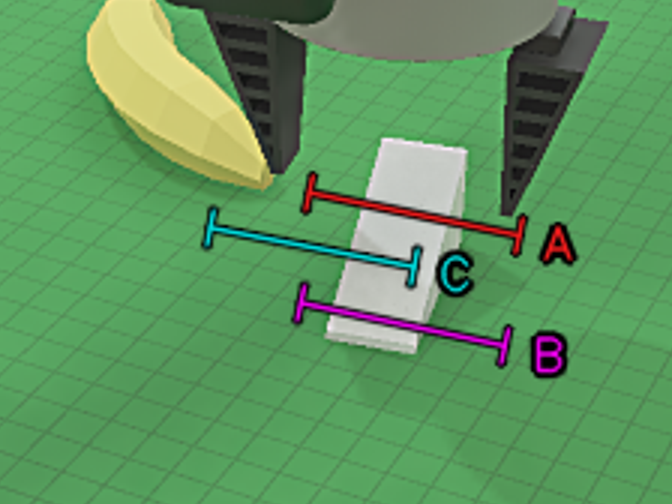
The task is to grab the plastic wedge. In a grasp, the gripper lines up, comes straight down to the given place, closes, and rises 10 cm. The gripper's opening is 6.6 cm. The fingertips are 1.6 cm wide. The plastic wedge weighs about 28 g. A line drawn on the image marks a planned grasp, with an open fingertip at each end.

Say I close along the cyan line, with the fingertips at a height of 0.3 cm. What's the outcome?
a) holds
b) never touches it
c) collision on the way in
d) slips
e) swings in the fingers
c
